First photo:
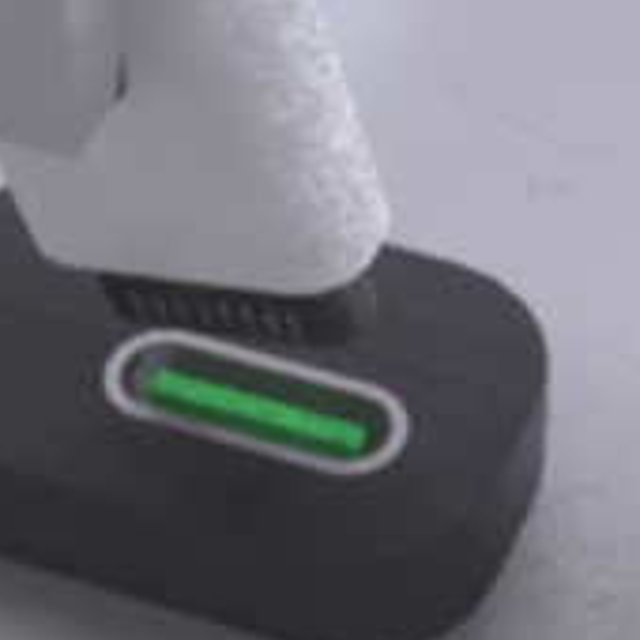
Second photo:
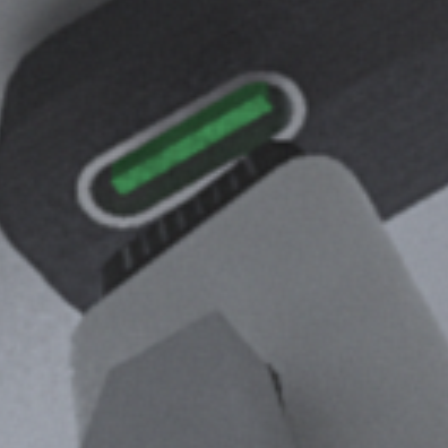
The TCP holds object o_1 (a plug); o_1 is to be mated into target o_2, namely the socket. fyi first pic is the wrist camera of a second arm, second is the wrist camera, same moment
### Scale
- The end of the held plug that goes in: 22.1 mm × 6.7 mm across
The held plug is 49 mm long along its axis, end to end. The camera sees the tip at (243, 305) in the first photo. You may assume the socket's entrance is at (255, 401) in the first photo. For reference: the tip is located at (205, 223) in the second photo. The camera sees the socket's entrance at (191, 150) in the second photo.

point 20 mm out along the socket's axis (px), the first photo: (241, 217)
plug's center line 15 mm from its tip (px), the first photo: (185, 166)
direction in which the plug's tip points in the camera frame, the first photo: [0.20, 0.64, 0.74]
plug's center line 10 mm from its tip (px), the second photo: (225, 288)
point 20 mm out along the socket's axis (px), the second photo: (200, 310)
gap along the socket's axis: 10 mm
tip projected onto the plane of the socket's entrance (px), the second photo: (200, 150)
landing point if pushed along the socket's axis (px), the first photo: (249, 393)
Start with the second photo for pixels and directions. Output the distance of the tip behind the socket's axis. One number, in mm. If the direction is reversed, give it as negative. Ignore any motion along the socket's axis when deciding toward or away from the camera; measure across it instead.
0
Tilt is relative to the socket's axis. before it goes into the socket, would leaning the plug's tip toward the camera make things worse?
no
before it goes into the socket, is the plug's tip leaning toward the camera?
no
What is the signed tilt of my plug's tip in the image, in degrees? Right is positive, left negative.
-7°
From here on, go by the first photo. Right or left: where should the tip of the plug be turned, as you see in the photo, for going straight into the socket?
left
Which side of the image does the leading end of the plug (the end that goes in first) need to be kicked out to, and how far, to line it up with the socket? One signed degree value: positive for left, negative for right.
13°
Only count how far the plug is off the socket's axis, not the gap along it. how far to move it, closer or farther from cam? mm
closer, 1 mm
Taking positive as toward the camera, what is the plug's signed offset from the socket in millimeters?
-1 mm
